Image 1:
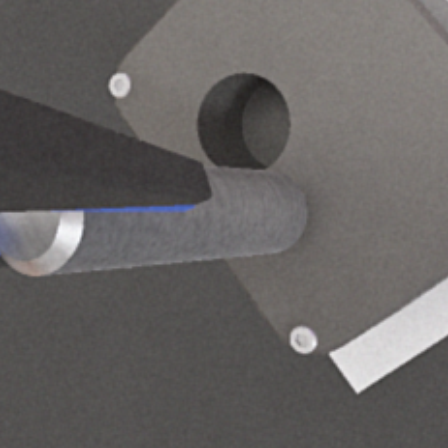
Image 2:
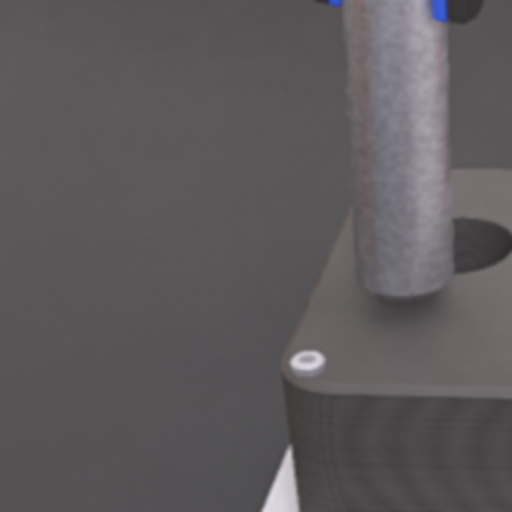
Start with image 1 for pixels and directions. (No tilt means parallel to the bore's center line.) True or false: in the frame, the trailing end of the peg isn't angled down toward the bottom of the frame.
True
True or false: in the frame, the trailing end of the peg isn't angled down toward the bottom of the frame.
True
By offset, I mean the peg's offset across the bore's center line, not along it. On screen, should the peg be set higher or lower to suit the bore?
higher
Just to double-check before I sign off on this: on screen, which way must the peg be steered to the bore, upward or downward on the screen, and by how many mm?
Upward, 18.3 mm
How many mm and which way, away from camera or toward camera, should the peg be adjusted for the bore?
5.7 mm away from the camera.
